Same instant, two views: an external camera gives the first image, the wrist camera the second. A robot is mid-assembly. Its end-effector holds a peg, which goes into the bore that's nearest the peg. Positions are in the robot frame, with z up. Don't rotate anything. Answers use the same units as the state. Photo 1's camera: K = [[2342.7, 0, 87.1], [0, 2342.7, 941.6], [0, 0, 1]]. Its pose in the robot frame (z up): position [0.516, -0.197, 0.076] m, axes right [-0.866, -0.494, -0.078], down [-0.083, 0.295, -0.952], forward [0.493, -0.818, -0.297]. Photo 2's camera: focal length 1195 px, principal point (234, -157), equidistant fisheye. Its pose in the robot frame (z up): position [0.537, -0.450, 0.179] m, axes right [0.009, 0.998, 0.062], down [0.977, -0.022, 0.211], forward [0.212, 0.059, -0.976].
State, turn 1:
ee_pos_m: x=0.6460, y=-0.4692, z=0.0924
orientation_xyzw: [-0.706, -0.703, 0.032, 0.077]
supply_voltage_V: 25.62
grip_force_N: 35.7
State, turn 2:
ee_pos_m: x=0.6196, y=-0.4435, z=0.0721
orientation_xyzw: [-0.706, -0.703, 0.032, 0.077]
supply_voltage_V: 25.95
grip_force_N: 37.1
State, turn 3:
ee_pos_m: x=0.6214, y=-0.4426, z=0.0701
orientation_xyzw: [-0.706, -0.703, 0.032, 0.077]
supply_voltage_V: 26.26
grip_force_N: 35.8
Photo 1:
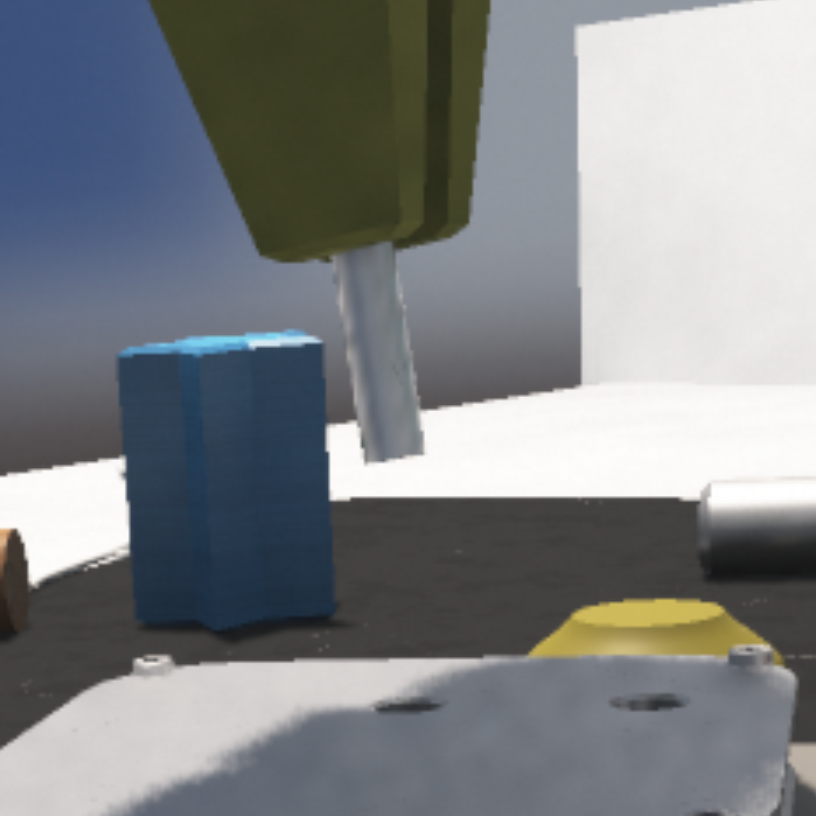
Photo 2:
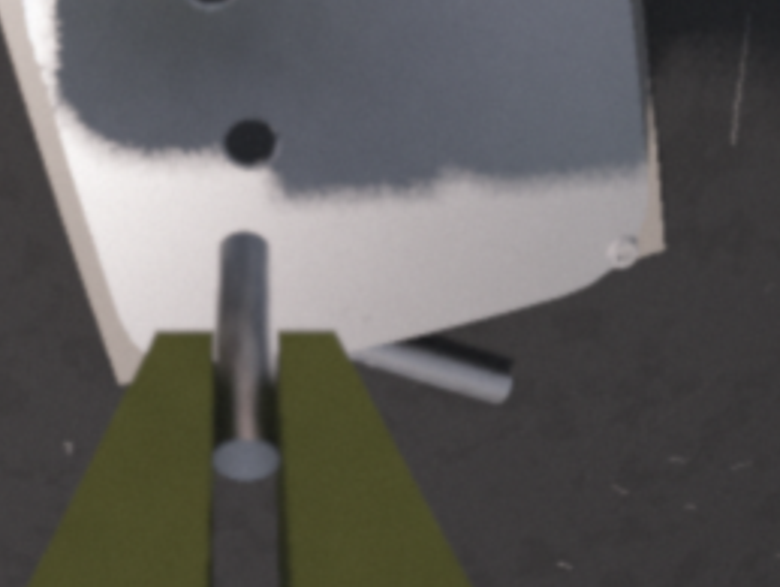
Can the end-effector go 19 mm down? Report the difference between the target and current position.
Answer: x=0.0000, y=0.0000, z=-0.0190
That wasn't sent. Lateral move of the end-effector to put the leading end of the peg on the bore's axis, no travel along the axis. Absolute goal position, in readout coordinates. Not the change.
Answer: x=0.6197, y=-0.4397, z=0.0701
